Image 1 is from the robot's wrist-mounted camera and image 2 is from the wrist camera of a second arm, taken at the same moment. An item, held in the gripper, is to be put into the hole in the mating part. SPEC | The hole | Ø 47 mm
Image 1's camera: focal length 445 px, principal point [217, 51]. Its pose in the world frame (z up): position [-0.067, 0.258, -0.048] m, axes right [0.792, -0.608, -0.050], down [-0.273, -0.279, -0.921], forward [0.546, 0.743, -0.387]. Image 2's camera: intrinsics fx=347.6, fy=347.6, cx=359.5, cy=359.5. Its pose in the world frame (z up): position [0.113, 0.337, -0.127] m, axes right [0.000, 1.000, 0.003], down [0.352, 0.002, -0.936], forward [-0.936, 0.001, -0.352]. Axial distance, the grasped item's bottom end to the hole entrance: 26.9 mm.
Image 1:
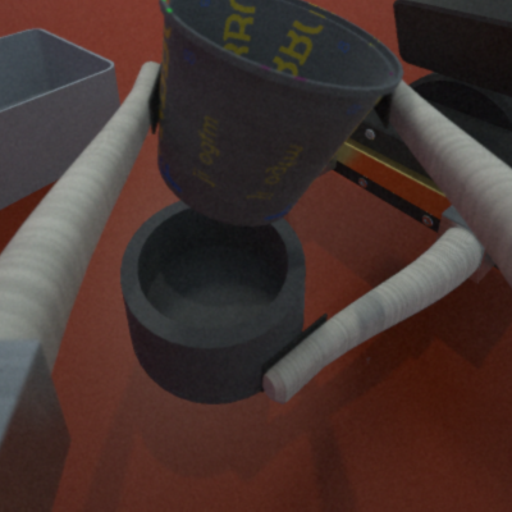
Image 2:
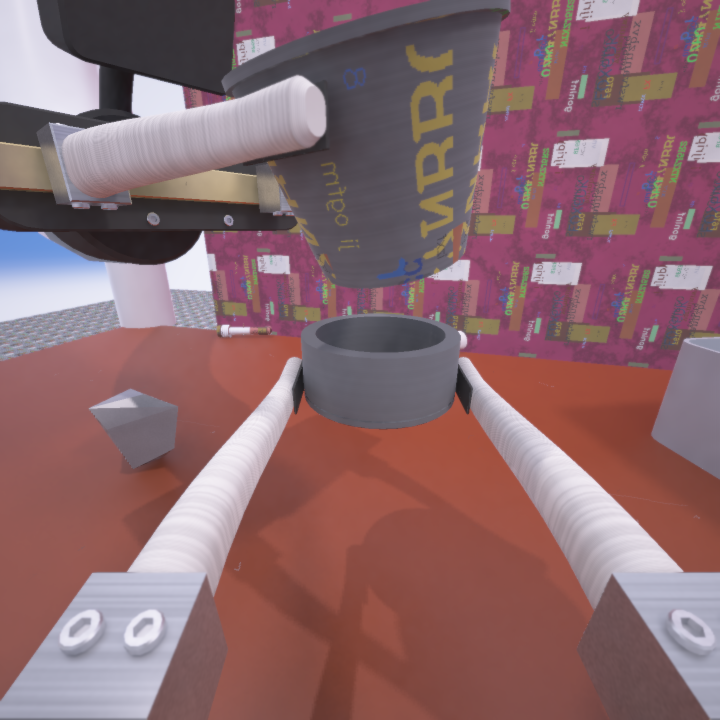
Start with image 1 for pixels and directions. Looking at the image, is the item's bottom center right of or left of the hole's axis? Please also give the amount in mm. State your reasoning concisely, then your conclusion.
Bottom at [227, 169], hole at [212, 256]
Gap along the axis ≈ 26.9 mm
Pushed straight in, it lands at [230, 235]
Its miss has a component of 19.4 px right
Scale that way ≈ 3.1 px/mm
Offset = 19.4 / 3.1 = 6.3 mm
So: 6.3 mm right

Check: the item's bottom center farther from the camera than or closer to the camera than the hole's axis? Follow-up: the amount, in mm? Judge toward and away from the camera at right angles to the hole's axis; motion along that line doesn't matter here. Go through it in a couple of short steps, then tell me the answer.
Image 1: bottom at [227, 169], hole at [212, 256]
Image 2: bottom at [392, 256], hole at [380, 331]
Let g be the gap along the axis, d the offset away from image 1's camera, and s the offset to the right in image 1
s ≈ 6.2 mm
In image 1 it looks 23.8 mm out along the axis: 0.67 g + 0.74 d - 0.02 s = 23.8
In image 2 it looks 23.3 mm out along the axis: 0.96 g - 0.14 d - 0.23 s = 23.3
Solving: g = 26.9 mm, d = 8.0 mm
So: 8.0 mm farther

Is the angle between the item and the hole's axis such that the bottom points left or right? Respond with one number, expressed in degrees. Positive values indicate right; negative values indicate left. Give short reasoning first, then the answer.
Bottom at [227, 169]
30 mm back along its center line: [258, 86]
If it were straight, that would be at [223, 82]
The difference has a component of 34.3 px right
At about 3.56 px/mm, that's 34.3 / 3.56 = 9.6 mm
Its back end leans asin(9.6 / 30) = 19° that way, so its bottom points left
So: -19

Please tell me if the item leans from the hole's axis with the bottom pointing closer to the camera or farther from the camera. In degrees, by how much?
2° farther
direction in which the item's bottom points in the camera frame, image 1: [-0.28, 0.88, 0.39]
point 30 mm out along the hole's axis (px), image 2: [381, 245]
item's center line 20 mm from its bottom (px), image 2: [381, 188]
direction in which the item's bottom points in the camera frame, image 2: [0.21, 0.80, 0.56]
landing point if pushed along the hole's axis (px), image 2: [389, 339]

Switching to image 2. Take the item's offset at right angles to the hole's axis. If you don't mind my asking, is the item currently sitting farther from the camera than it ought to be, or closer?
closer

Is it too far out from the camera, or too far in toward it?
Too far in toward the camera, 9.4 mm.
